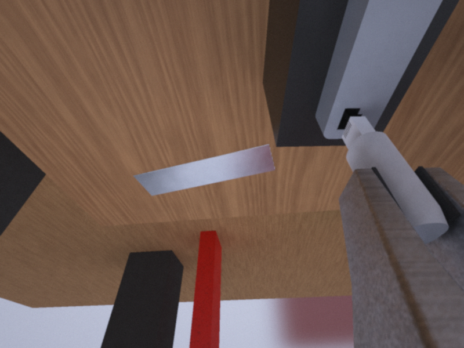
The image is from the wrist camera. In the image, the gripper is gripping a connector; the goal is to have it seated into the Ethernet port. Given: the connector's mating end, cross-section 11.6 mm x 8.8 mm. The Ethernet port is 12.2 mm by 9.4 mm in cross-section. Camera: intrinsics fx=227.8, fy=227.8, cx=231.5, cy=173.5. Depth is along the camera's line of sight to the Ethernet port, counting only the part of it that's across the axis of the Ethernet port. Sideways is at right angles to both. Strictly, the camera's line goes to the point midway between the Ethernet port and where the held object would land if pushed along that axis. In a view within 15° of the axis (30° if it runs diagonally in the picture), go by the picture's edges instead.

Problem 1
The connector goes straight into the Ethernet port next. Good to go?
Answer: Yes. It's lined up and straight, so push it straight in.
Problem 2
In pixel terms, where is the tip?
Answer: (352,126)
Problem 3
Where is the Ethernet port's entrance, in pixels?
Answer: (348,119)
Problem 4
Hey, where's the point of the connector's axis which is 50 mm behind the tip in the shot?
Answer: (409,220)
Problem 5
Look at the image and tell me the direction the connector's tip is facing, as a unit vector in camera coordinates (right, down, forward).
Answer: [-0.01, -0.74, 0.68]
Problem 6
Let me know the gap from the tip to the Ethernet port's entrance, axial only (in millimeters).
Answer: 6.1 mm
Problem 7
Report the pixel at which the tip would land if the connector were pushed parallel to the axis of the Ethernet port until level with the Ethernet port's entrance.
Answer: (348,119)
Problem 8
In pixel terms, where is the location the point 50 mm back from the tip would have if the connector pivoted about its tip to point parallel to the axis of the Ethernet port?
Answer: (409,219)
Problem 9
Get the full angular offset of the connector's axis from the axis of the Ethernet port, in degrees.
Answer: 0.1 degrees
